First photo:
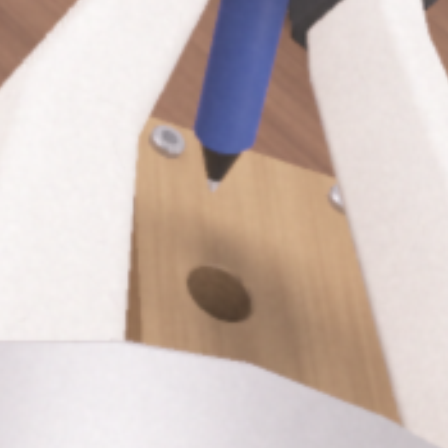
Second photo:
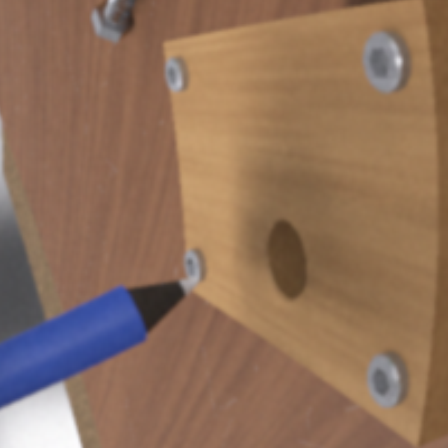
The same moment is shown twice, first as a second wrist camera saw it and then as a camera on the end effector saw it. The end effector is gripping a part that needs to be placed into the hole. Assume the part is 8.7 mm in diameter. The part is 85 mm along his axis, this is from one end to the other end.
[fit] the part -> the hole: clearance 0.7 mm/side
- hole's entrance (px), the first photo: [220, 292]
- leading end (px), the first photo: [212, 189]
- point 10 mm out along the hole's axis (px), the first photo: [254, 247]
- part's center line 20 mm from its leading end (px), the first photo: [236, 78]
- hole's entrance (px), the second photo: [284, 260]
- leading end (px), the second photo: [197, 280]
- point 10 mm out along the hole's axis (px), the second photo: [218, 273]
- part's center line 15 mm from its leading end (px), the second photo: [105, 327]
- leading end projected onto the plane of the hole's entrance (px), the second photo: [243, 271]
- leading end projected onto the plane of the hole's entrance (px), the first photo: [187, 224]

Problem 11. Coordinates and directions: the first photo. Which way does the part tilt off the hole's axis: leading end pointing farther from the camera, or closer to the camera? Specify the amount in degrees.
6° farther

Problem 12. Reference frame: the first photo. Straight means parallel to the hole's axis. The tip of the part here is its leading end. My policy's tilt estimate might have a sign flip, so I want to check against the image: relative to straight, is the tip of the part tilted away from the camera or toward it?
The tip is tilted away from the camera.

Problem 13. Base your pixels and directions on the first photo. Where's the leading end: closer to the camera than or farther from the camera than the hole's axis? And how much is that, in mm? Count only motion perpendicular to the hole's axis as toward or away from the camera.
8 mm farther

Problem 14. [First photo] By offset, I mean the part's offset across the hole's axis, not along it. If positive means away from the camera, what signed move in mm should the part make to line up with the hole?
-8 mm

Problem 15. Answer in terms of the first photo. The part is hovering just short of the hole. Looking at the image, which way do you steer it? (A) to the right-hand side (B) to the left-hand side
A

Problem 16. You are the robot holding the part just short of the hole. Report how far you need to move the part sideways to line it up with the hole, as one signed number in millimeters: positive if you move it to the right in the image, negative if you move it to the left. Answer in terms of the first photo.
+9 mm

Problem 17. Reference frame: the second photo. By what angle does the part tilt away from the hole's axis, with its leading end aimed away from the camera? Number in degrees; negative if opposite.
-9

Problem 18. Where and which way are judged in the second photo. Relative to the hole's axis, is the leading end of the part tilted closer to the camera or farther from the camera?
closer
